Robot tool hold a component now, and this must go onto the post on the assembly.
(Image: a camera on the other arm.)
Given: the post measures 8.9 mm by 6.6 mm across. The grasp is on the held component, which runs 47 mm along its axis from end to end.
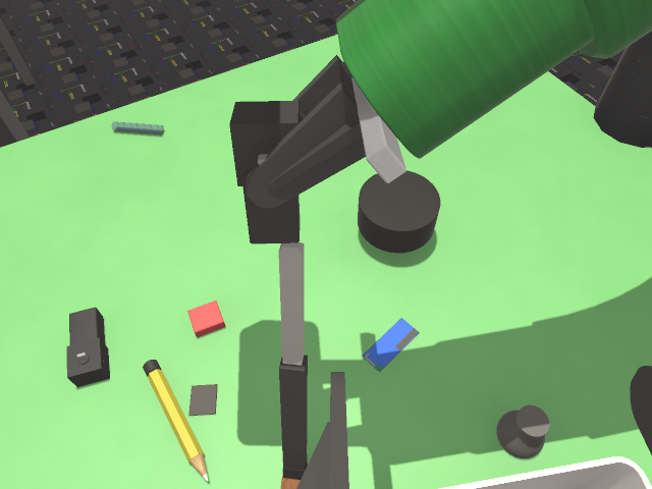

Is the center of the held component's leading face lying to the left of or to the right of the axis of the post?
Left

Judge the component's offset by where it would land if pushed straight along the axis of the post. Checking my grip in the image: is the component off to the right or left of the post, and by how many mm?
Left, 6 mm

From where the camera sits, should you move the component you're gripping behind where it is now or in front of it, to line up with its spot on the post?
Behind

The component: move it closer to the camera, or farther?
Farther

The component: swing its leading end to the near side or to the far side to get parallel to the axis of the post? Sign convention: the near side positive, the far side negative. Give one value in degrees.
1

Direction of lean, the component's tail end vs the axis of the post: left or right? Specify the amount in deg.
2 deg left

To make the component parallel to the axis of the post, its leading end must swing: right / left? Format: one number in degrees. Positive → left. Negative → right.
2

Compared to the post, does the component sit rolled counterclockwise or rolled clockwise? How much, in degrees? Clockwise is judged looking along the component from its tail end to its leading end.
8 deg counterclockwise

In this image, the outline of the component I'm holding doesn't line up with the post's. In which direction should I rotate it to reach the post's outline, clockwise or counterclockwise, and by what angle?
Clockwise, 8°.

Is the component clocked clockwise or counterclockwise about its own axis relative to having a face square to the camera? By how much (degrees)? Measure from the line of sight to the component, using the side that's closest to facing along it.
6 deg clockwise
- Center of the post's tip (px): [291, 244]
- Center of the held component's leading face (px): [275, 230]
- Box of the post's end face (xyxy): [282, 240, 299, 248]
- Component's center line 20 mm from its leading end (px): [271, 184]
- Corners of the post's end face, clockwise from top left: [284, 240], [299, 242], [298, 248], [282, 246]
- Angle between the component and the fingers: 51 deg
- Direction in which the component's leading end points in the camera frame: [0.01, 0.78, 0.63]
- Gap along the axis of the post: 11 mm
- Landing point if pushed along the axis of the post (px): [276, 253]
